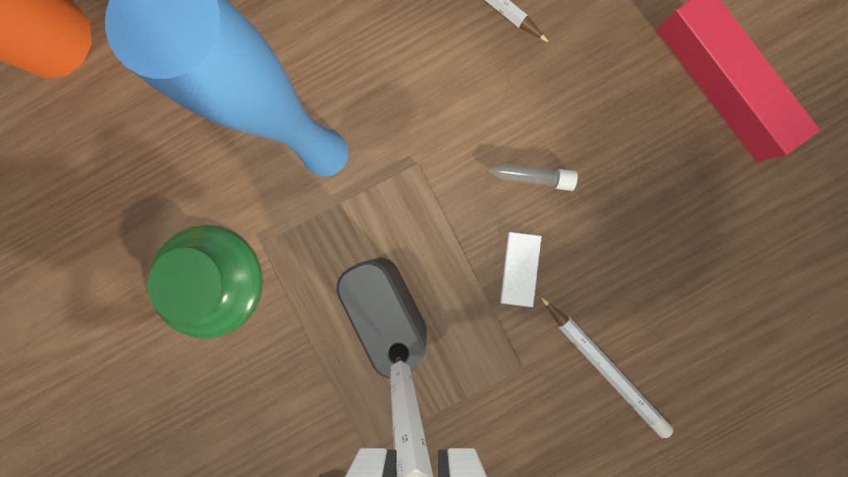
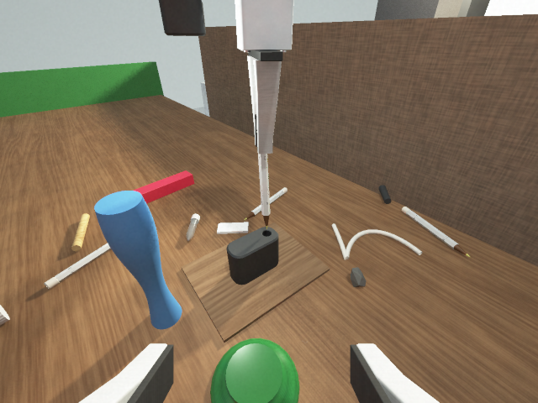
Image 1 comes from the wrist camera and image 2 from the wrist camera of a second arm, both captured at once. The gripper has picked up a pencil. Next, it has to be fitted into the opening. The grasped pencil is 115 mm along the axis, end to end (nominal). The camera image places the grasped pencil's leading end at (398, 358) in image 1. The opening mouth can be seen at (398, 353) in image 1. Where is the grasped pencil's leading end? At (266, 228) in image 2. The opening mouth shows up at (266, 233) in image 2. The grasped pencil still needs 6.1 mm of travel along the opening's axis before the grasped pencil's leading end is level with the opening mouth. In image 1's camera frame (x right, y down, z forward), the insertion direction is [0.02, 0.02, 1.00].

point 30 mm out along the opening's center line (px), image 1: (391, 373)
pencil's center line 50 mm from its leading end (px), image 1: (403, 397)
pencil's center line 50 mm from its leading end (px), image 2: (264, 190)
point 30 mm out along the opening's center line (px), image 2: (266, 213)
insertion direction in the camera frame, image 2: [0.01, 0.83, 0.56]
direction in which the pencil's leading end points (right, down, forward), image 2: [0.04, 0.89, 0.44]
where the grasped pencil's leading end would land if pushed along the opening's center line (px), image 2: (266, 232)
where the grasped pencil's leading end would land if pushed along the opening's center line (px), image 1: (399, 354)

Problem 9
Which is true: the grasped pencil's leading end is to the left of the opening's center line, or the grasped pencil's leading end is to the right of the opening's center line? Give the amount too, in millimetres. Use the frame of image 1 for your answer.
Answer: right, 0.8 mm

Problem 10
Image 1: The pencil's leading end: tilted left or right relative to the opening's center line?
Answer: left

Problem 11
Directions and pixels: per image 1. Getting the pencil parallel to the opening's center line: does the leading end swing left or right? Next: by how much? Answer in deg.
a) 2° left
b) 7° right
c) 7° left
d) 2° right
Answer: b

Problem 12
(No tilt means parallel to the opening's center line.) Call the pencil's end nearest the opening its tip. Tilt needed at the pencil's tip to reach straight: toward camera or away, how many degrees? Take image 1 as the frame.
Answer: Toward, 3°

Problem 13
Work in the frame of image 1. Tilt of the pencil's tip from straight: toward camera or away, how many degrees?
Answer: Away, 3°

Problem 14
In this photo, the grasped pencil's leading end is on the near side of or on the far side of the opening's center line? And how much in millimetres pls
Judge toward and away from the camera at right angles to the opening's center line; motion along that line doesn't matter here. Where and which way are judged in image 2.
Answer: far side, 0.7 mm

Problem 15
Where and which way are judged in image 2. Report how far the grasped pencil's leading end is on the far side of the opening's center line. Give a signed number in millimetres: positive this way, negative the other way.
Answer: 0.7

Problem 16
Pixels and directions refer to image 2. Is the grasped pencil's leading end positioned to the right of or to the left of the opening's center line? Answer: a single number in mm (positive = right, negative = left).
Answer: 0.3
